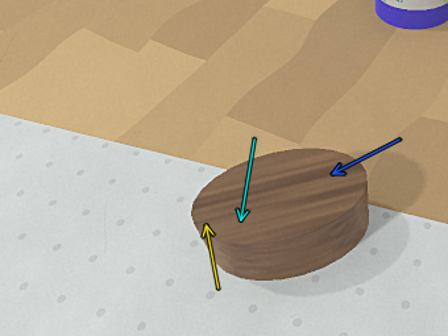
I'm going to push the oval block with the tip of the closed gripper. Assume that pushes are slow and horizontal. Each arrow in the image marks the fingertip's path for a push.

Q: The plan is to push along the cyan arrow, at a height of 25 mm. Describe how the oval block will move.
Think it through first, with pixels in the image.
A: The push goes from (254, 138) to (240, 220).
In the image, it goes mostly down.
The center of mass is at (287, 213). Projected to the push's height, it's at (284, 201).
The push's line passes left of the center of mass.
Pushing down, left of the center of mass, turns it counterclockwise.
Answer: It slides, and turns counterclockwise by about 45° (seen from above).
